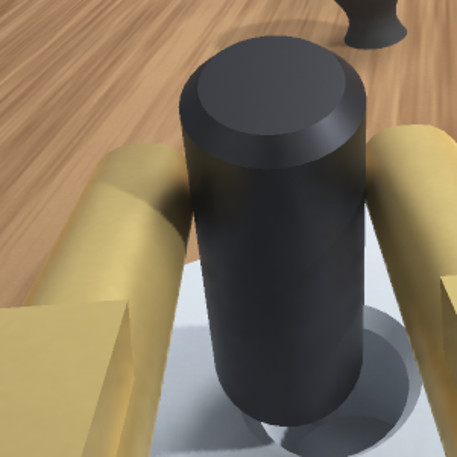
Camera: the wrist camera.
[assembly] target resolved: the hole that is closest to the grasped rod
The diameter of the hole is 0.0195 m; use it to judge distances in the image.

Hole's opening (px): (328, 372)
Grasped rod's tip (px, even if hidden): (288, 356)
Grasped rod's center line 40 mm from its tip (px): (273, 111)
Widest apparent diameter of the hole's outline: 156 px
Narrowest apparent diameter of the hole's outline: 129 px
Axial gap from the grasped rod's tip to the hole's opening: 4.2 mm
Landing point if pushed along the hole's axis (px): (295, 383)
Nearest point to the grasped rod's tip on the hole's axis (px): (323, 345)
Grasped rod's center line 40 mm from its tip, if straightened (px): (222, 63)
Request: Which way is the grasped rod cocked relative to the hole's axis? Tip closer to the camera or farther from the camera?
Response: Farther
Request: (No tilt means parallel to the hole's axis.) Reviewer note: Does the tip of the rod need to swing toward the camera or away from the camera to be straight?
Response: The tip needs to swing 15° toward the camera.
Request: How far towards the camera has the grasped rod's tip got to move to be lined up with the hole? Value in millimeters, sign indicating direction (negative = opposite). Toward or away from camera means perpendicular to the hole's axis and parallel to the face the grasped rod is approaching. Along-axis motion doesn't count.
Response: -0.2
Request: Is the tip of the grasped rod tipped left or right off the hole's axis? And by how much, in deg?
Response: Left, 6°
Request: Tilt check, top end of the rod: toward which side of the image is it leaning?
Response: Right
